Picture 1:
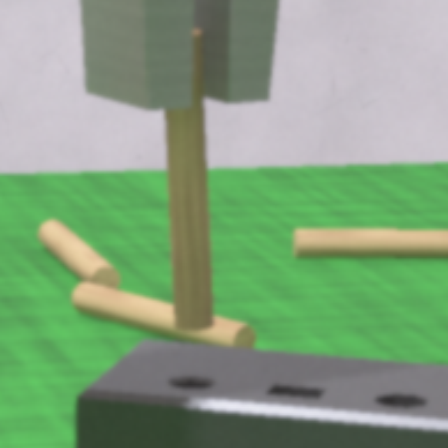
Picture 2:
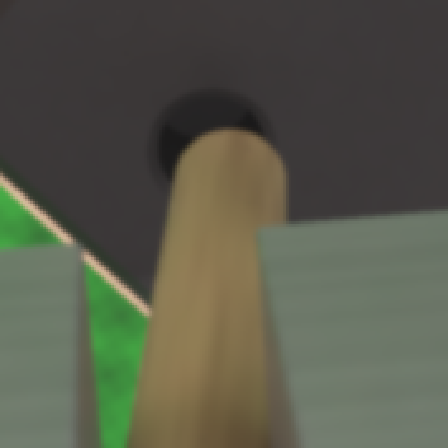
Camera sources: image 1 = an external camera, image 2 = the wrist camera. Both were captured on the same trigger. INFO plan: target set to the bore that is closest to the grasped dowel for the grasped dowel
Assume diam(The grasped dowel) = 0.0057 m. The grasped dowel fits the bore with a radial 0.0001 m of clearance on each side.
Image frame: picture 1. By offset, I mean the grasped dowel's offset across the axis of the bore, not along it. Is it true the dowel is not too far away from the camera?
No

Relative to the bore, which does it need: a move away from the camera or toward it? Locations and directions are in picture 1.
toward

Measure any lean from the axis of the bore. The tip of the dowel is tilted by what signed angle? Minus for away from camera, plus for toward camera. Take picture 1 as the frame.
-3°

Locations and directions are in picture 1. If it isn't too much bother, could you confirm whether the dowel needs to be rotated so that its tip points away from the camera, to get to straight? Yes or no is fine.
No

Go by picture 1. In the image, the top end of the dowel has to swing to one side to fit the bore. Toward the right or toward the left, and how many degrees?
Toward the right, 4°

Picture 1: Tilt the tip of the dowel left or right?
Left
